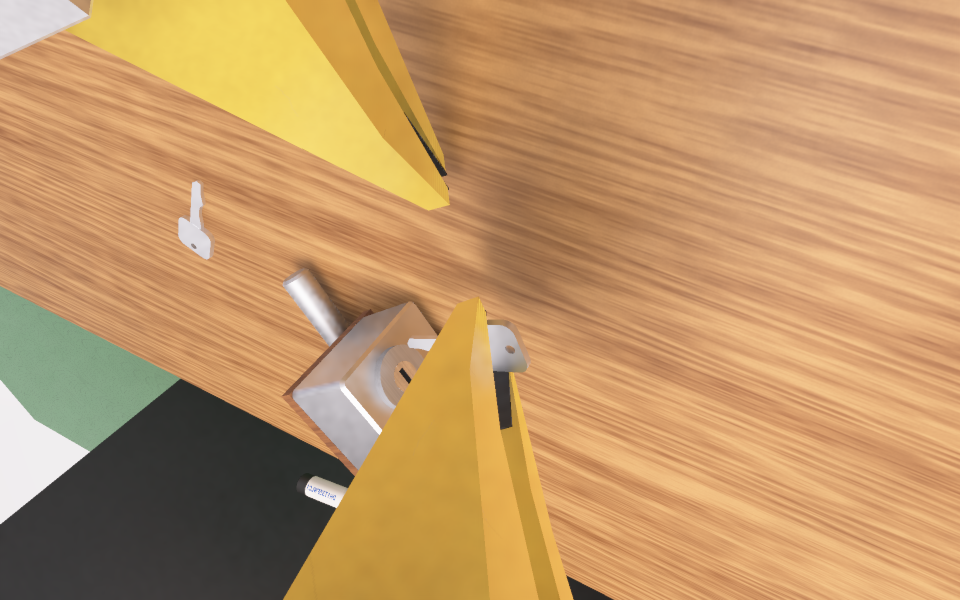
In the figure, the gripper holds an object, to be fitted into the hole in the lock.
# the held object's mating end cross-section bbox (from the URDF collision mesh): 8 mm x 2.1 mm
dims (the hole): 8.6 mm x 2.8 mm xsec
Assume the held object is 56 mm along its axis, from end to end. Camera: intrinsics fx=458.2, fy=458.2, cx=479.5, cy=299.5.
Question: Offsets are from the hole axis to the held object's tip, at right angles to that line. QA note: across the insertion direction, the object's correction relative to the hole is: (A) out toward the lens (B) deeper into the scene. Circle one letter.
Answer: B
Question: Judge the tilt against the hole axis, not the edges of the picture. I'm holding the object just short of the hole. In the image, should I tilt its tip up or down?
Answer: Down
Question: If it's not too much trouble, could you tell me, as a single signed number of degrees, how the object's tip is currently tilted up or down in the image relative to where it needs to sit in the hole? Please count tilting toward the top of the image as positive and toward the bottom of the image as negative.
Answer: +12°
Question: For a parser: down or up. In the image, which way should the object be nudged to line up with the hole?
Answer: down
